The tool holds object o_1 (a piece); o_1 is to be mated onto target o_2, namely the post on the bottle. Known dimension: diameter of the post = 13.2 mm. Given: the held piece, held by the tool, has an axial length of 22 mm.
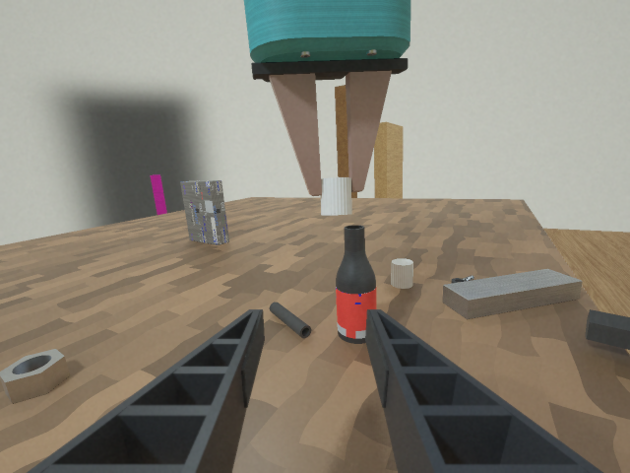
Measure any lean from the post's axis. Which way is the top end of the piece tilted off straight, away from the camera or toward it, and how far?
Away from the camera, 7 degrees
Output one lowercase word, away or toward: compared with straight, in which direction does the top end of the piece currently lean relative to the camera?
away
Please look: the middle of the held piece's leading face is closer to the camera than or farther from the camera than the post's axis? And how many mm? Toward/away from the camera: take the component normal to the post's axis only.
Unclear from this view: somewhere between 8.0 mm closer and 5.0 mm farther. A closer look or another angle would help.
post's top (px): (354, 227)
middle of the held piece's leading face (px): (336, 214)
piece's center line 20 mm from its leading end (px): (335, 182)
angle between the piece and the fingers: 11°
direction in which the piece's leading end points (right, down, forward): [0.03, 0.99, 0.11]
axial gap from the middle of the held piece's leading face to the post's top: 8.2 mm
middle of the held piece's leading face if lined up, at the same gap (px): (353, 214)
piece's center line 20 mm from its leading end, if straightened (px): (335, 182)
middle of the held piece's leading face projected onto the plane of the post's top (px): (337, 227)
